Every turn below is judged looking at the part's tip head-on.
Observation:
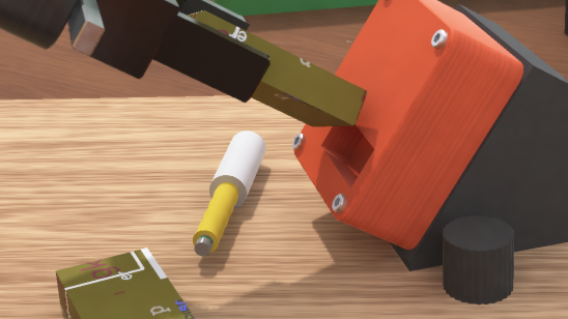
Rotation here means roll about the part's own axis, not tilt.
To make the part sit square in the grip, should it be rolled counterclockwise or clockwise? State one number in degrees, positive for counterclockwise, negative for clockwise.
25.2
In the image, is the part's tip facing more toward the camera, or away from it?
away
